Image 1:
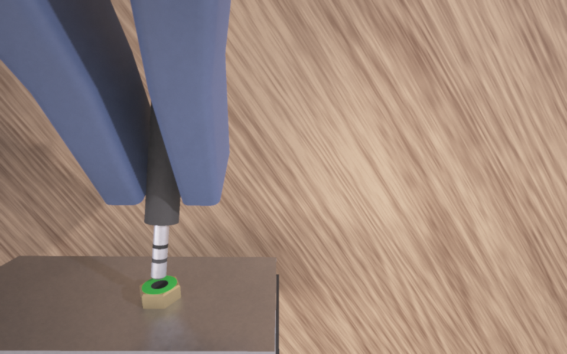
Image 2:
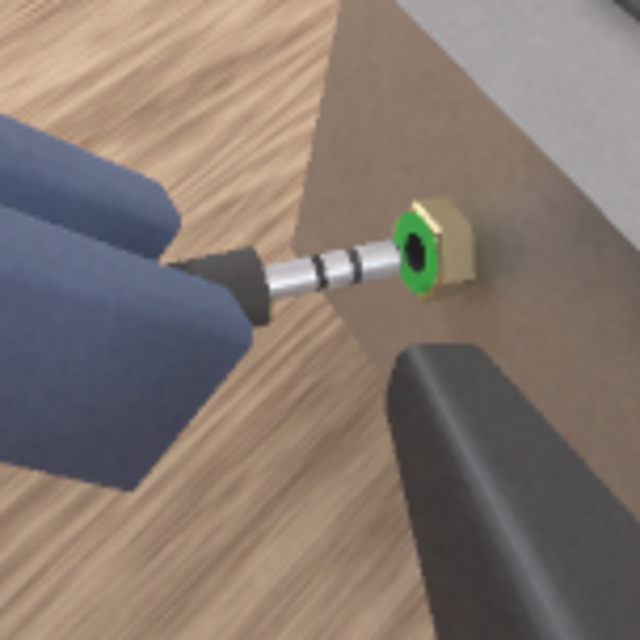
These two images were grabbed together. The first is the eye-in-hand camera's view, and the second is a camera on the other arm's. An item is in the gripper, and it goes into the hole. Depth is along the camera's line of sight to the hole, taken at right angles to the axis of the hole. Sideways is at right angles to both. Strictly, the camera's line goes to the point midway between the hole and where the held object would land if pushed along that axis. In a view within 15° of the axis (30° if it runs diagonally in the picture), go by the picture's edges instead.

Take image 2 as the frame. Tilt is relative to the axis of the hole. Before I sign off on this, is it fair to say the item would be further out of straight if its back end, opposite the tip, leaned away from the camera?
Yes
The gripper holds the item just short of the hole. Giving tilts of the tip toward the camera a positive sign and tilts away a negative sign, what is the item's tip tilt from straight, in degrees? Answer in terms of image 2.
+9°
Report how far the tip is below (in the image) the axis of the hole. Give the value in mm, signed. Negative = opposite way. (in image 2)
+0.1
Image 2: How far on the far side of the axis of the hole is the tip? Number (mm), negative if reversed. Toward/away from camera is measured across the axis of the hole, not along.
-0.1
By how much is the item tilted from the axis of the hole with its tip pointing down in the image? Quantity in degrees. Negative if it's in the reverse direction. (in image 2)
-3
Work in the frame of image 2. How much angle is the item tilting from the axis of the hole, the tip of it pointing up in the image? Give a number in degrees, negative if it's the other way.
+3
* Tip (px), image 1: (158, 277)
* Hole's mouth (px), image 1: (159, 284)
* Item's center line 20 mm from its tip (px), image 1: (163, 197)
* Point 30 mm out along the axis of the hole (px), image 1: (149, 165)
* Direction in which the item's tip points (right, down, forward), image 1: [-0.09, 0.99, 0.08]
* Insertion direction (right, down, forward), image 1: [-0.01, 0.98, 0.22]
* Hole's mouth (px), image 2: (415, 252)
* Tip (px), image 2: (398, 256)
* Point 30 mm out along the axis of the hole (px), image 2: (125, 297)
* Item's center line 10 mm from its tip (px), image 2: (298, 277)
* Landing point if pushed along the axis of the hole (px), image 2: (416, 253)
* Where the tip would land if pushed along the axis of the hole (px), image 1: (159, 284)
